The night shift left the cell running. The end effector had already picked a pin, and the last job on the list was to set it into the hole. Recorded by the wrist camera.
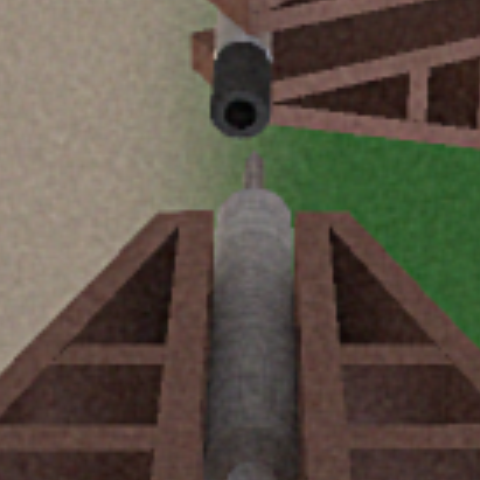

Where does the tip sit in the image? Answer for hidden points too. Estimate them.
x=254, y=152
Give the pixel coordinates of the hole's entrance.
x=240, y=114
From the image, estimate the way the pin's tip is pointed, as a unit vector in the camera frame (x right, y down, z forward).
[-0.04, -0.29, 0.96]
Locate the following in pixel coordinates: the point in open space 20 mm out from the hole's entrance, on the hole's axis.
x=235, y=227
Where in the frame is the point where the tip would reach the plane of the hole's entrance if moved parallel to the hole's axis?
x=255, y=109
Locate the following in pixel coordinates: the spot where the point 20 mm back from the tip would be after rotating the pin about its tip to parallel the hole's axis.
x=252, y=278
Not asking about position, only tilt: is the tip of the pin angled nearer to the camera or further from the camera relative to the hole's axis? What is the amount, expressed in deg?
further, 6 degrees
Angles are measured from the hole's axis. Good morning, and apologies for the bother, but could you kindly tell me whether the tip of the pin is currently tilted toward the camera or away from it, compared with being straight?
Away
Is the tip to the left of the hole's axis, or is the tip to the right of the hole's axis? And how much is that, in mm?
right, 1.4 mm
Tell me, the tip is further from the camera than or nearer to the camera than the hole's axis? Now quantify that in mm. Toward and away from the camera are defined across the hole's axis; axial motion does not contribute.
nearer, 0.6 mm
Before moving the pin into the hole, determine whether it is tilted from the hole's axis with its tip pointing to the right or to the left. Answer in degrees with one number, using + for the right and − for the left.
0
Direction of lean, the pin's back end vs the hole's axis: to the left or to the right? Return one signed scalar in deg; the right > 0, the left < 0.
0
